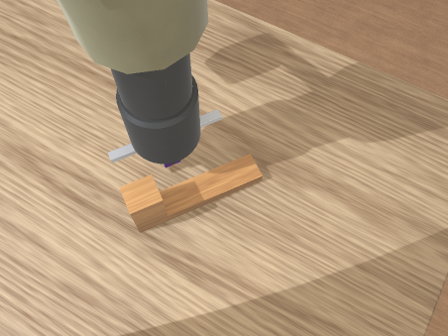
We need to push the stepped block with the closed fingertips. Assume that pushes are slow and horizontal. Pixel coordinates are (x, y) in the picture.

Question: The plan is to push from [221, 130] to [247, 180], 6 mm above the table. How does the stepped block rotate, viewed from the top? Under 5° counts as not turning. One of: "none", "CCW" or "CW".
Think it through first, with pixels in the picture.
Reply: In the picture, it goes mostly down.
The center of mass is at [174, 196]. Projected to the push's height, it's at [175, 200].
The push's line passes right of the center of mass.
Pushing down, right of the center of mass, turns it clockwise.
Answer: CW
